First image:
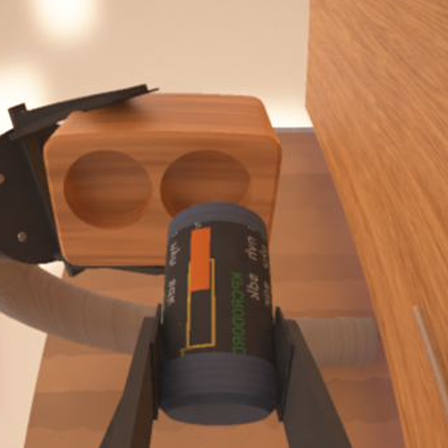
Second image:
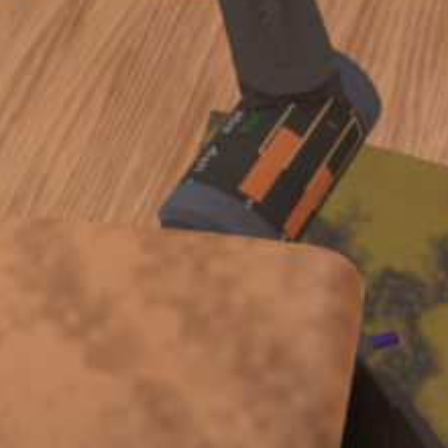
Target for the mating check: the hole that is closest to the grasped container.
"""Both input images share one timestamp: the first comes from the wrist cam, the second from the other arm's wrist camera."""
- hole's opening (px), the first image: (206, 192)
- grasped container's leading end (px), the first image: (217, 228)
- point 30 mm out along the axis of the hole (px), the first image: (205, 240)
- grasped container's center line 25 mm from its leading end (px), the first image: (217, 303)
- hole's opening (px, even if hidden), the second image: (182, 351)
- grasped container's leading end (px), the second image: (209, 255)
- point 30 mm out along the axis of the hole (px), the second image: (212, 219)
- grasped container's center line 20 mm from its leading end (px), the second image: (257, 186)
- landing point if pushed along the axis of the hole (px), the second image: (186, 356)
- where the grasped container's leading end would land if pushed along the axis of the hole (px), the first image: (216, 192)
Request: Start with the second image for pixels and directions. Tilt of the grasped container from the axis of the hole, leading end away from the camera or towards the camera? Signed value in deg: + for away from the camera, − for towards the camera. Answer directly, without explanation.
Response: 5
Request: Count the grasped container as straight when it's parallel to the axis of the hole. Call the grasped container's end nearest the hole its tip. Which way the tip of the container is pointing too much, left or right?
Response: It points too much to the left.
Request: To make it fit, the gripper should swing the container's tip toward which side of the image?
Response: Right
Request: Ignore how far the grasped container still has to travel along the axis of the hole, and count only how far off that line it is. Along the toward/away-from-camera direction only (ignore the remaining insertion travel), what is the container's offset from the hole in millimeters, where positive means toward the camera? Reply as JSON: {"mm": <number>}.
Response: {"mm": -3.2}
